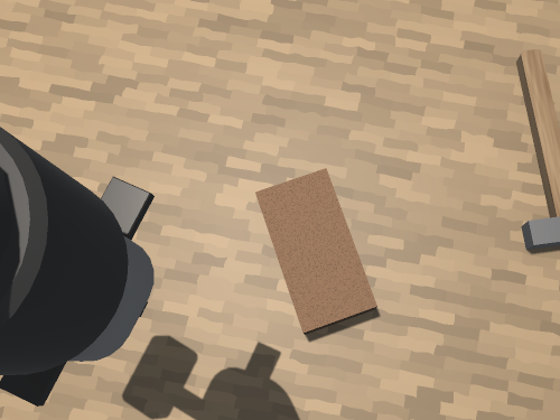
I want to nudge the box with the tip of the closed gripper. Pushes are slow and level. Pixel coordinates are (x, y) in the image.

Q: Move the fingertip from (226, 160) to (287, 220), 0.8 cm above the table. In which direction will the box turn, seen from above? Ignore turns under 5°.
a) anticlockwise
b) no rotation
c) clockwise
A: b
